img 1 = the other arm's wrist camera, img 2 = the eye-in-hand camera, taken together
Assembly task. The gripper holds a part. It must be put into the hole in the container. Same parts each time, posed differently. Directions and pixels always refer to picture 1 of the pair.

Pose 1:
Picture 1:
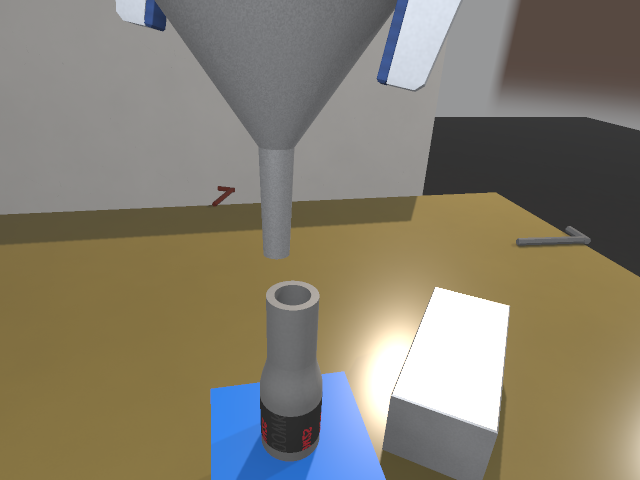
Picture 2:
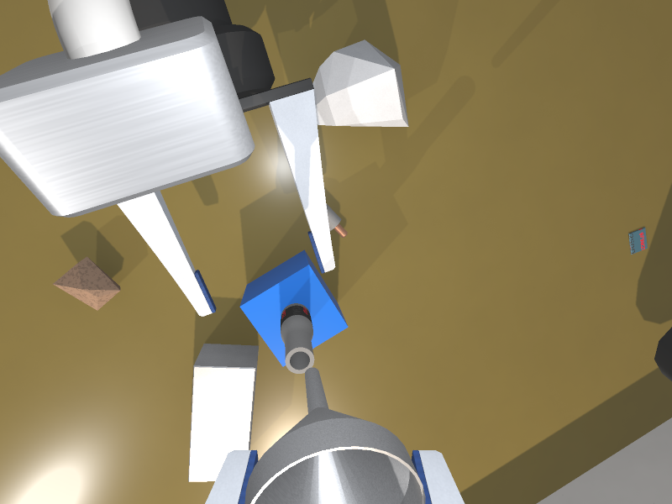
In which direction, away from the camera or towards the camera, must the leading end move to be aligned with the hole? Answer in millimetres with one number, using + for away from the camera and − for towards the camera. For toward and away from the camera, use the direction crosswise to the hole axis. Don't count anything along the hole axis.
-2.6
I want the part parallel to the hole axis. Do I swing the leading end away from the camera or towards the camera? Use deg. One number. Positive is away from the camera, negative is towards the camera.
4
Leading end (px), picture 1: (276, 253)
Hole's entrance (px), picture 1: (292, 294)
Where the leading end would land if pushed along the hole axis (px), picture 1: (276, 289)
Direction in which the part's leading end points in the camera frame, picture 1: [-0.04, 0.92, 0.40]

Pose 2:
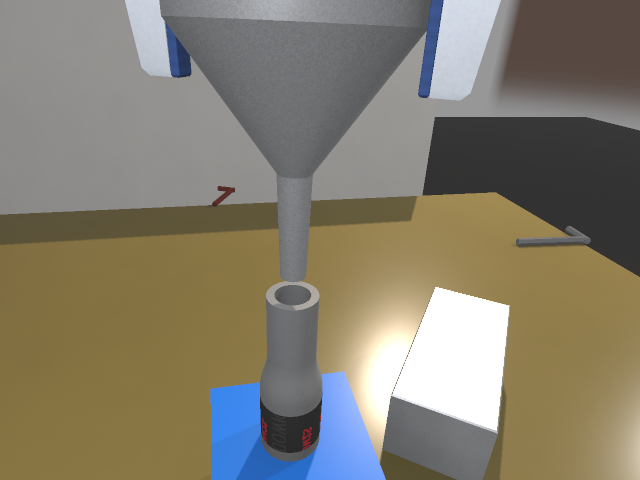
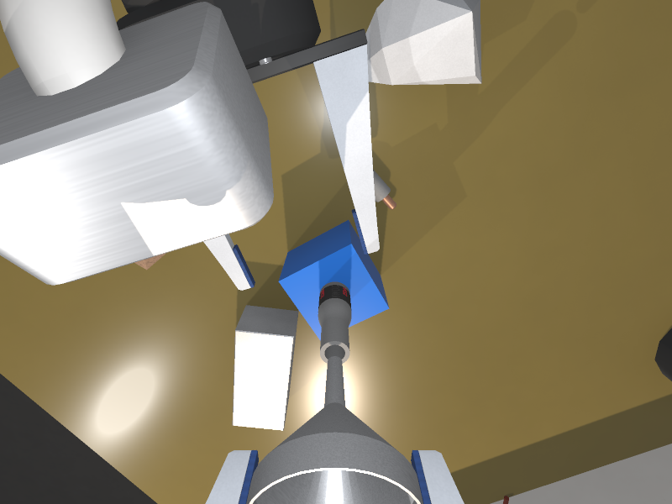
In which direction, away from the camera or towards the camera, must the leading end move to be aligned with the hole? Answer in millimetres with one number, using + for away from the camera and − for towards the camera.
0.0
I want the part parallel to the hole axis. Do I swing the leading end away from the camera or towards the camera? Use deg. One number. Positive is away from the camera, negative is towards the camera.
0
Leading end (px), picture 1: (293, 275)
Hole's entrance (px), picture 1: (292, 294)
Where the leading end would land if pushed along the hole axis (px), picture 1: (292, 294)
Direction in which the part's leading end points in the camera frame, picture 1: [-0.04, 0.89, 0.46]

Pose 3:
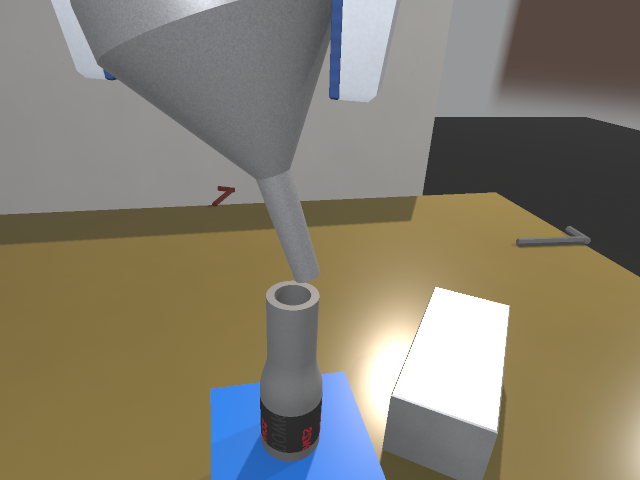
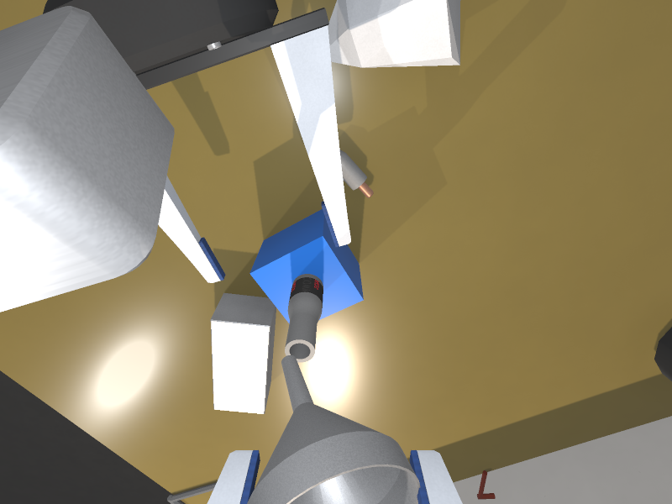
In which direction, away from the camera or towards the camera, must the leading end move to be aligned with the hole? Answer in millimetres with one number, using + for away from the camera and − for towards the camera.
2.4
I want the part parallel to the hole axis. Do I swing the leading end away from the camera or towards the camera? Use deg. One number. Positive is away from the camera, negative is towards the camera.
5
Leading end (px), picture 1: (307, 276)
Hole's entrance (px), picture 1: (292, 294)
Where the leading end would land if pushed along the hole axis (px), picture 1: (306, 300)
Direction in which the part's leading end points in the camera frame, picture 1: [0.28, 0.89, 0.37]

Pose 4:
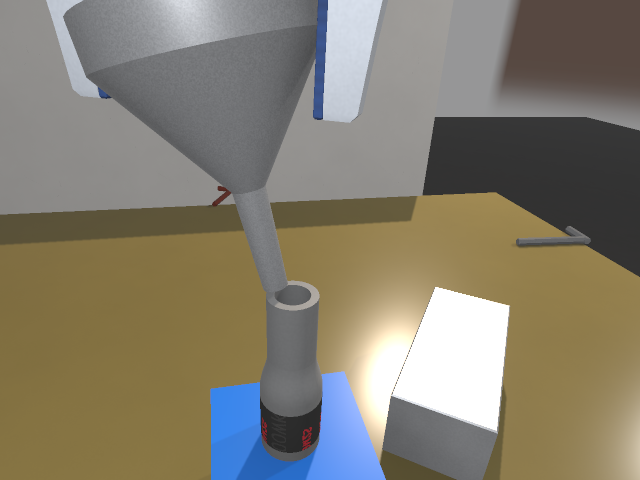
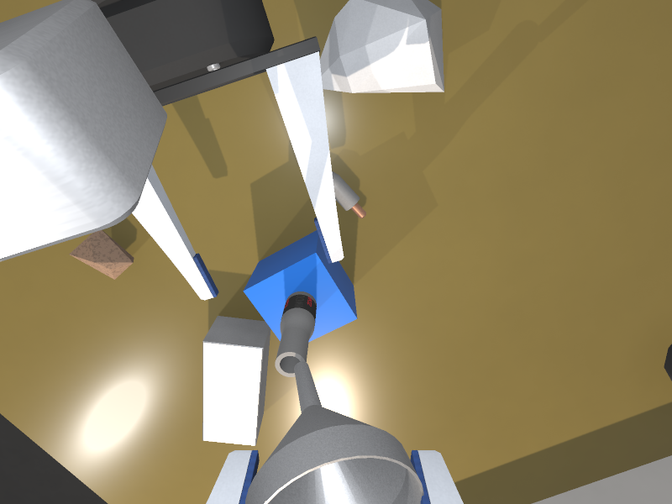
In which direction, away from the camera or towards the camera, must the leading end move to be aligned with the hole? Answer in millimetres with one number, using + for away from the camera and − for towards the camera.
-2.2
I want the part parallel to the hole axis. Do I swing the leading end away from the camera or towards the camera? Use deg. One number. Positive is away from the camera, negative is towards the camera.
5
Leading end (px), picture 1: (275, 285)
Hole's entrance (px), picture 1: (292, 294)
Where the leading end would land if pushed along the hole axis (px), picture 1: (275, 290)
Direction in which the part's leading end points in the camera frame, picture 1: [0.20, 0.90, 0.39]

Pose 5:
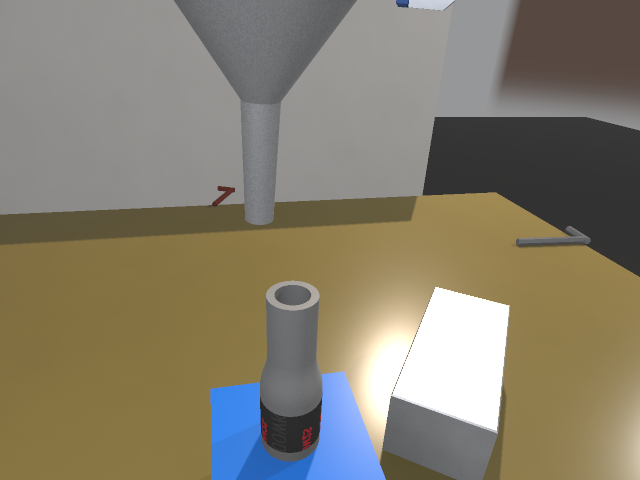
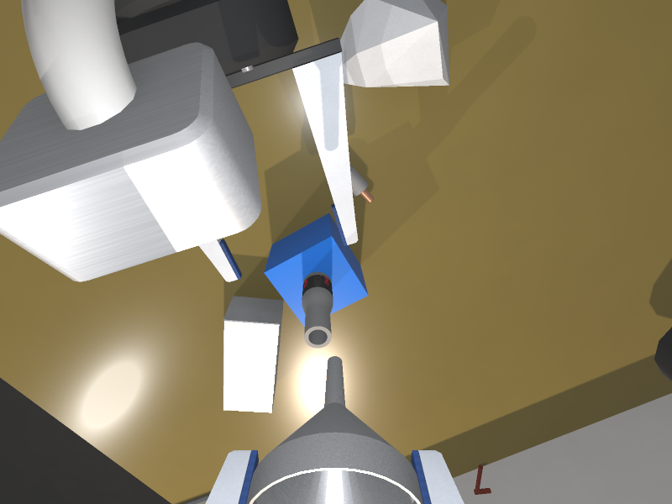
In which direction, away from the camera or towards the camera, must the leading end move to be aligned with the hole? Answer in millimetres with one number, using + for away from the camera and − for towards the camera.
0.2
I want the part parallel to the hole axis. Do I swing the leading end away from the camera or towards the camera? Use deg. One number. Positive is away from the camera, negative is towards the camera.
-3
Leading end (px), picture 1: (259, 218)
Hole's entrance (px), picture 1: (292, 294)
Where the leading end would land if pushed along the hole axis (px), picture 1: (261, 295)
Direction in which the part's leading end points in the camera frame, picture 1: [-0.08, 0.86, 0.50]

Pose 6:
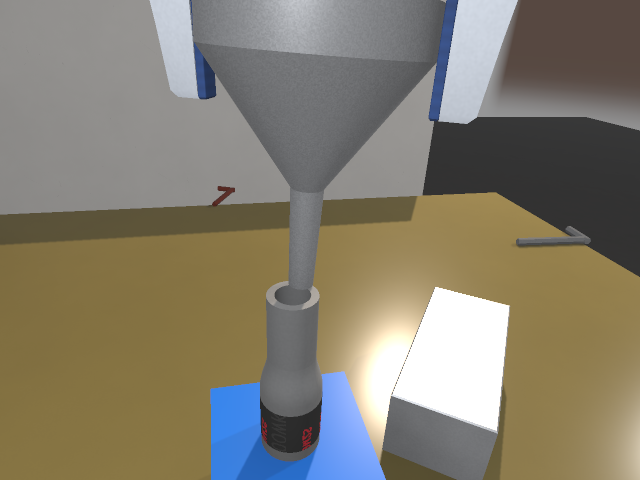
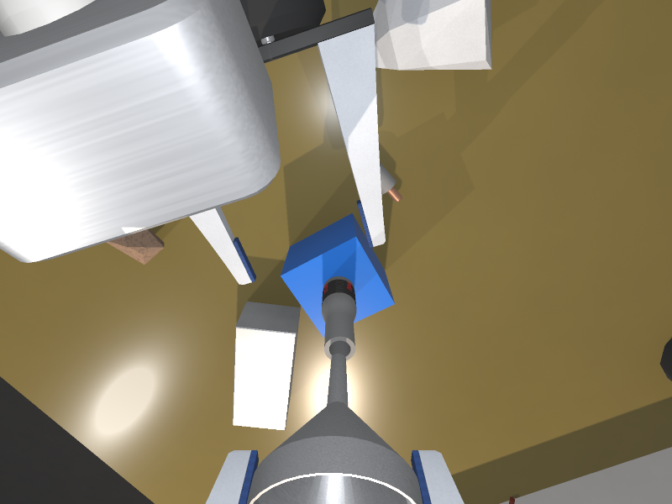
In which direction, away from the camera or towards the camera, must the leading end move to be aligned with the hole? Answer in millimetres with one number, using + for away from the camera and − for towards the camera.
-4.4
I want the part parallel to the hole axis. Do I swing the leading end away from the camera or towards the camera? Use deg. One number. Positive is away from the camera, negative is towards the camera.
1
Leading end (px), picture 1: (300, 283)
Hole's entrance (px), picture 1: (292, 294)
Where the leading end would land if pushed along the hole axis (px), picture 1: (300, 285)
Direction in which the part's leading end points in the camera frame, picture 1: [-0.08, 0.90, 0.44]
